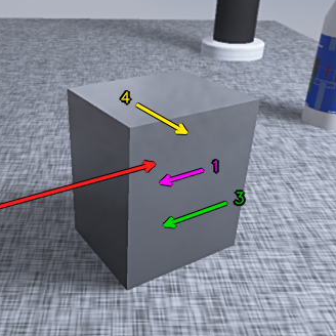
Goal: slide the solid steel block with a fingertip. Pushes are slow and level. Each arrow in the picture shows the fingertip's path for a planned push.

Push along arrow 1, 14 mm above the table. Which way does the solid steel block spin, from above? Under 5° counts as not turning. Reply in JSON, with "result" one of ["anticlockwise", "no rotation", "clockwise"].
{"result": "anticlockwise"}
